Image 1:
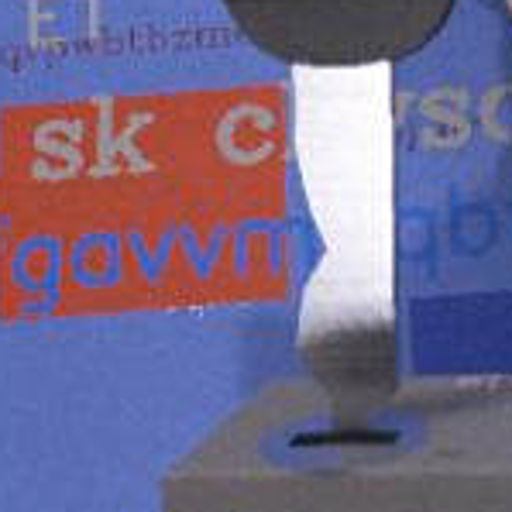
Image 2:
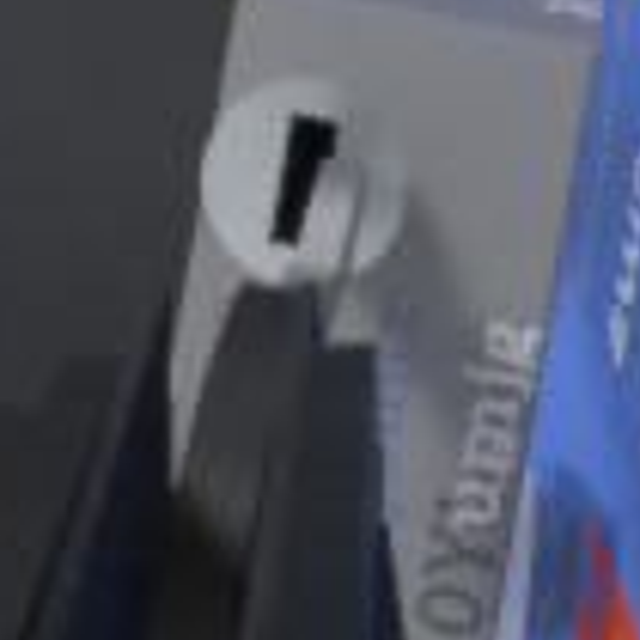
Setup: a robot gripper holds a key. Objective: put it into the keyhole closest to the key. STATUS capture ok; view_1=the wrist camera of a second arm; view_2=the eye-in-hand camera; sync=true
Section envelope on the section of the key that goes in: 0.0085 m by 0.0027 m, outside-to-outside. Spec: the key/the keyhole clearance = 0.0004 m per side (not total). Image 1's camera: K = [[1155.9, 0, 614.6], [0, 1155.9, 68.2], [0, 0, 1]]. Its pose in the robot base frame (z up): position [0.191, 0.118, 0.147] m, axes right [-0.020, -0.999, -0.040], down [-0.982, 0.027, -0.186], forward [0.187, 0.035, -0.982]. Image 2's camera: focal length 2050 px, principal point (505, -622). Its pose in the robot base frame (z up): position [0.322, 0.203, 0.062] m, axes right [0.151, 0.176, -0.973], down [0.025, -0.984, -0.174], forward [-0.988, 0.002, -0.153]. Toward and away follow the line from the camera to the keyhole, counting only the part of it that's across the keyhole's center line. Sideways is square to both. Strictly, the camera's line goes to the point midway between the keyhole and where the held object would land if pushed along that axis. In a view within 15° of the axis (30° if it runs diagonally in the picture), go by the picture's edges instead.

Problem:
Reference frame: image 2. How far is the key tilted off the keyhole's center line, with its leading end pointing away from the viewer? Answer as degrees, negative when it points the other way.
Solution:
-1
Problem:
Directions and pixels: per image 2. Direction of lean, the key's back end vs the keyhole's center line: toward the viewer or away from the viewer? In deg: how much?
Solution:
Away, 1°
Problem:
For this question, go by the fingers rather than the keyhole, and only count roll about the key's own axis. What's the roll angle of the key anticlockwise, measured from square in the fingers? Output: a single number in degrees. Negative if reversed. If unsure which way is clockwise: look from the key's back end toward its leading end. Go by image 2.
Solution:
-11
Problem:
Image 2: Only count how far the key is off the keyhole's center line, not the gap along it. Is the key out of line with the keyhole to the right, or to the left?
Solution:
right
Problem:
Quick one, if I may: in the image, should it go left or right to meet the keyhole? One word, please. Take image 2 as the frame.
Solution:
left
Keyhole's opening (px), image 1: (345, 439)
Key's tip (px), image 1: (350, 425)
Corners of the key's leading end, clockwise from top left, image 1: (340, 420), (368, 420), (361, 430), (332, 430)
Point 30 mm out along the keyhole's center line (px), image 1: (333, 89)
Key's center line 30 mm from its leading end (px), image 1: (343, 85)
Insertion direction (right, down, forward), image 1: [0.03, 1.00, 0.03]
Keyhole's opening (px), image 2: (304, 182)
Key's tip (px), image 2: (347, 186)
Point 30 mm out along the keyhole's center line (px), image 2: (219, 387)
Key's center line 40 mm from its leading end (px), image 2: (238, 501)
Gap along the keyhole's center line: 0 mm
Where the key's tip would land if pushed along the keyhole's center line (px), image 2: (348, 185)
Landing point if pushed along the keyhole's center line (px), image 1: (350, 427)
